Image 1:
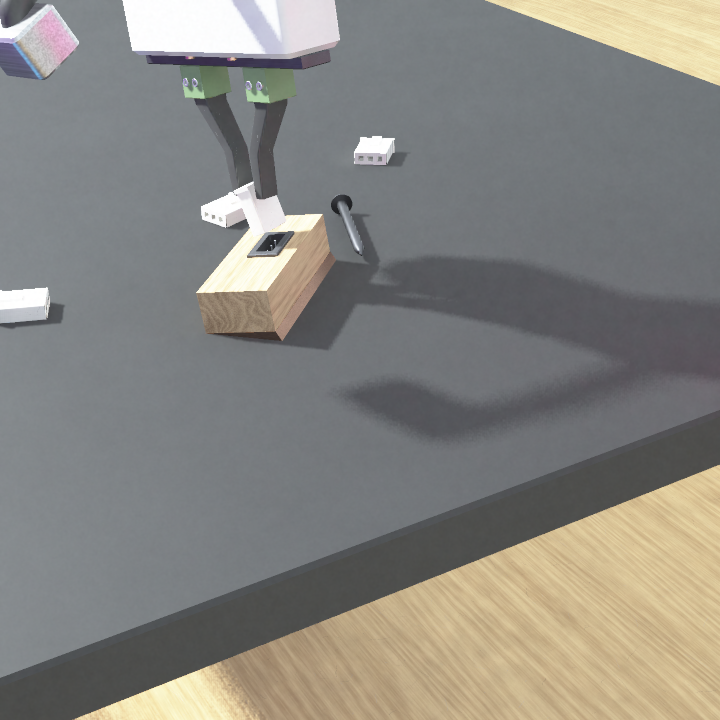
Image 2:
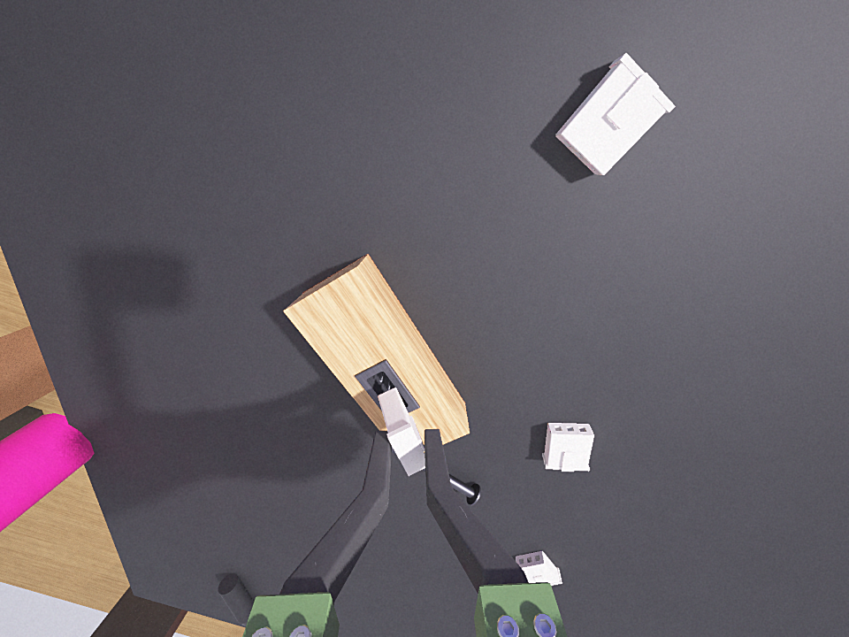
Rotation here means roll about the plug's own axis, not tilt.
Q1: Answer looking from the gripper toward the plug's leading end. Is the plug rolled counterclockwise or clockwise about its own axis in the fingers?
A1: Counterclockwise
